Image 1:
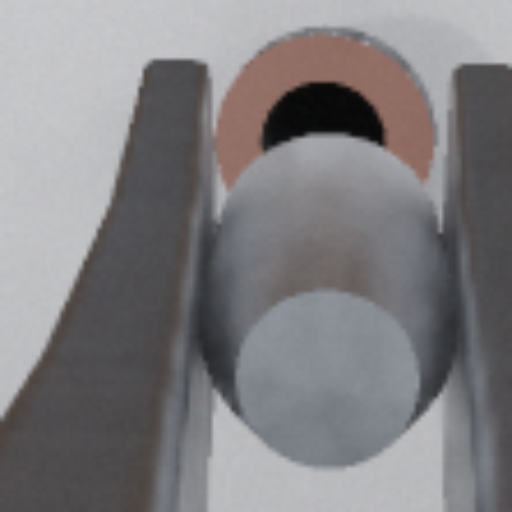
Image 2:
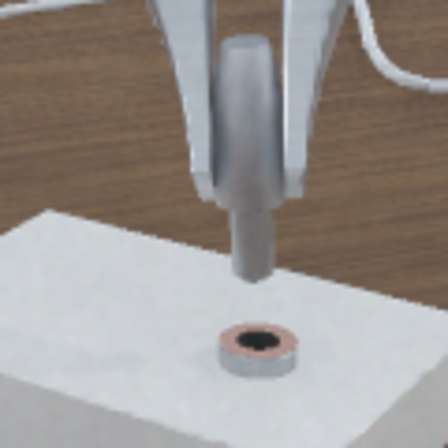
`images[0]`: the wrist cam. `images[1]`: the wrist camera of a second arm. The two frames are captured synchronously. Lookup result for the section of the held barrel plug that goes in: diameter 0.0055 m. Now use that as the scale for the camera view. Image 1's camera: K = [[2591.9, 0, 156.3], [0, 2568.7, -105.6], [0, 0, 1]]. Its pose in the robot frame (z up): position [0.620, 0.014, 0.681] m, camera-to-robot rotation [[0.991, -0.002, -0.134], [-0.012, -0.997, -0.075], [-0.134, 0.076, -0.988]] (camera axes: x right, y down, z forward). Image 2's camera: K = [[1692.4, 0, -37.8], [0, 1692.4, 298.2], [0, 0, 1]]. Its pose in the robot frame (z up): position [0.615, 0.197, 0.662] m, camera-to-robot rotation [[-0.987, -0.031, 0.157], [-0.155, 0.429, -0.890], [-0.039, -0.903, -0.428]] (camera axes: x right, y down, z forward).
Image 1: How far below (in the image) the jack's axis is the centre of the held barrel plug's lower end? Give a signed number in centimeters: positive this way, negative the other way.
0.1
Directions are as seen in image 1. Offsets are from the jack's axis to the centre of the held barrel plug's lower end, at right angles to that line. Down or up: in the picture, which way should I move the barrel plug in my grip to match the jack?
up
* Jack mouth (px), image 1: [323, 142]
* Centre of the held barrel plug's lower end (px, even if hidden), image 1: [329, 192]
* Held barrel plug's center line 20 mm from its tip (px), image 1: [328, 295]
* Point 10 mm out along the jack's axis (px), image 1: [307, 181]
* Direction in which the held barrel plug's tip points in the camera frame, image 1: [0.07, -0.07, 1.00]
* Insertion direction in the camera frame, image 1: [0.13, -0.08, 0.99]
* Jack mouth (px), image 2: [258, 340]
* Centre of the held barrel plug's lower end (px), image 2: [253, 276]
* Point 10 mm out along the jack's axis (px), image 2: [260, 271]
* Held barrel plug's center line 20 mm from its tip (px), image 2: [248, 132]
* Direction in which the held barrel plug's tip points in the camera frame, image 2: [0.10, 0.90, 0.42]
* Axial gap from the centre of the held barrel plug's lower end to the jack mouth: 0.9 cm
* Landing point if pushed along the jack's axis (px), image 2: [251, 337]
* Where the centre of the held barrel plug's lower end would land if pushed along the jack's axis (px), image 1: [342, 157]
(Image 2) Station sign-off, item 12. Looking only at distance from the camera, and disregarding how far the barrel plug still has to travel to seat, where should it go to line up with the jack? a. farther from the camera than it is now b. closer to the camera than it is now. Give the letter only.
b
